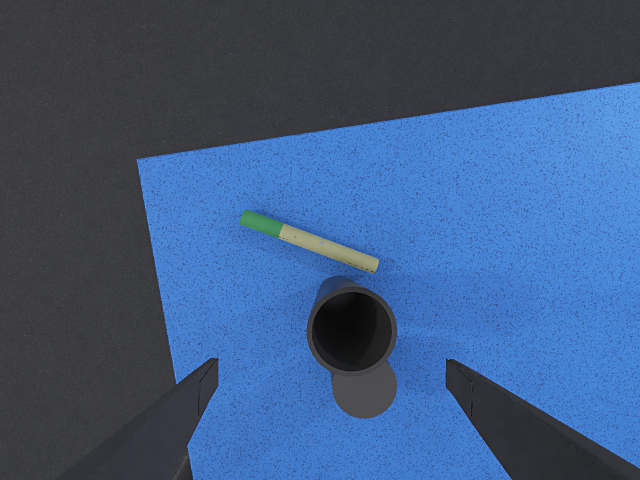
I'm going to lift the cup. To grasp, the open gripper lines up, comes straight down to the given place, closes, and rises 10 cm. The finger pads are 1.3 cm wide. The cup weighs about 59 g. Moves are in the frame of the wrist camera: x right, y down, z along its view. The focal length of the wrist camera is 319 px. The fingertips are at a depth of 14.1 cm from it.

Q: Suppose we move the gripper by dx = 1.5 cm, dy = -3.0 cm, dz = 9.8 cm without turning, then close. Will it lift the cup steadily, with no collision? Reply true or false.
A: false

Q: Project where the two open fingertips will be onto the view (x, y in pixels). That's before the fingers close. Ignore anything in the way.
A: (280, 276) and (414, 277)
